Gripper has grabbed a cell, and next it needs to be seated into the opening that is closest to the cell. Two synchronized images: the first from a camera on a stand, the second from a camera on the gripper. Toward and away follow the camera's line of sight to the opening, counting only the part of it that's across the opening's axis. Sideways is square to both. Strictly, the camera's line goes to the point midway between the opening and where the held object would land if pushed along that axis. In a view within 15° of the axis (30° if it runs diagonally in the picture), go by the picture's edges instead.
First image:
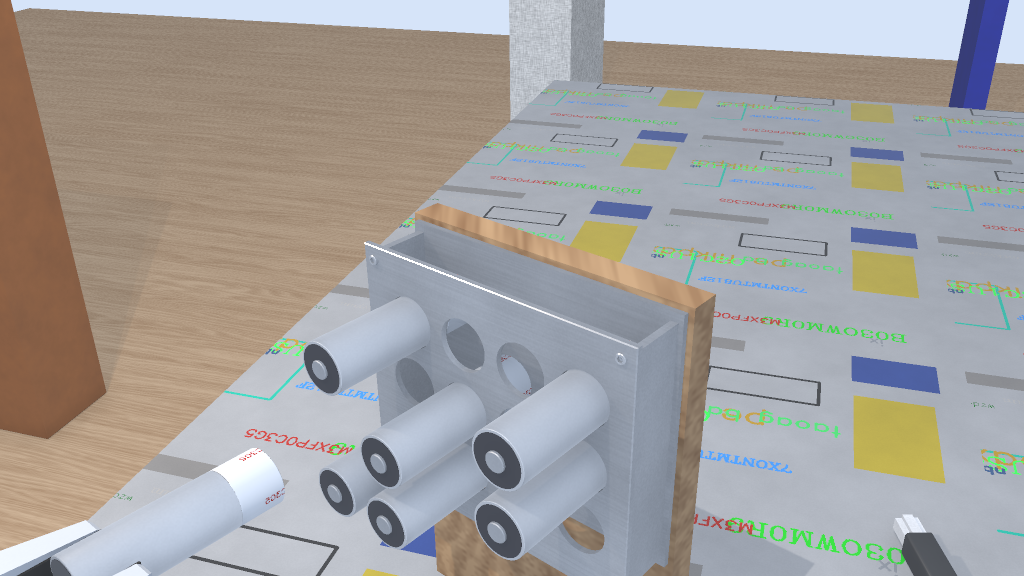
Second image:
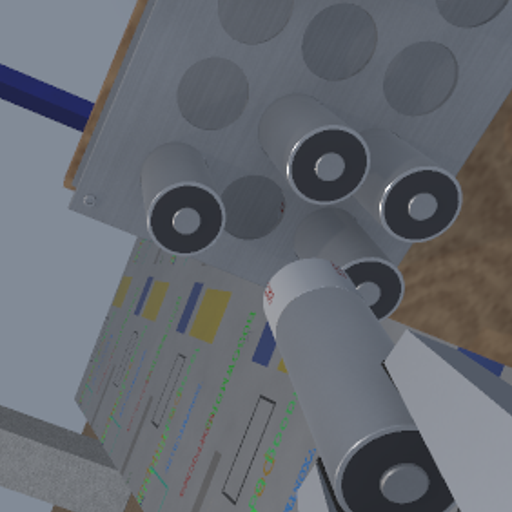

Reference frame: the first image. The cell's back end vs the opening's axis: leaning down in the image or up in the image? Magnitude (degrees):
1° up
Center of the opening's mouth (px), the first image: [414, 383]
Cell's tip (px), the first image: [266, 475]
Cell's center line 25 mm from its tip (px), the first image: [202, 511]
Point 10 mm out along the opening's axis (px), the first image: [395, 394]
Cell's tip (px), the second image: [307, 298]
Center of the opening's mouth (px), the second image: [251, 208]
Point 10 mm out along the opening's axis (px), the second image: [256, 218]
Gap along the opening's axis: 72 mm
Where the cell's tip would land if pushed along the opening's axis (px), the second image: [256, 205]
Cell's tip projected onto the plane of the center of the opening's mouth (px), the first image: [416, 386]
